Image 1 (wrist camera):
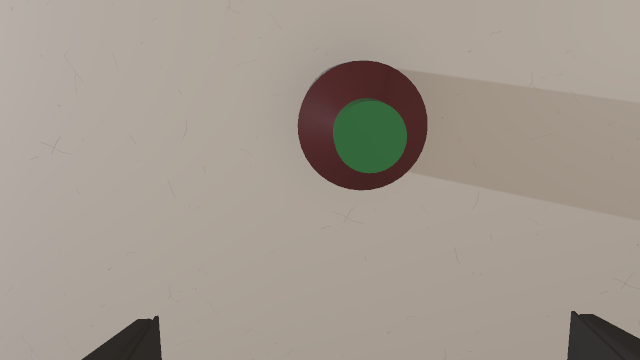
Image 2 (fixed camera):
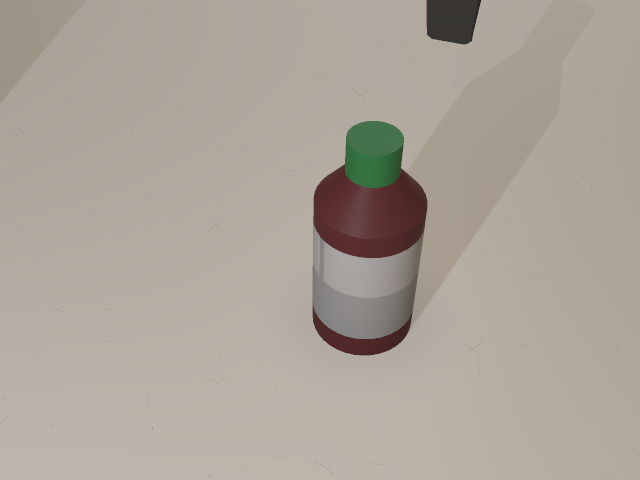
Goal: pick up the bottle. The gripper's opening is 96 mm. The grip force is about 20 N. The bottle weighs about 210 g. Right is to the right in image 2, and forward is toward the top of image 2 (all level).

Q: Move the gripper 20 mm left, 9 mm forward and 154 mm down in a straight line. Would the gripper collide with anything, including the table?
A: No.
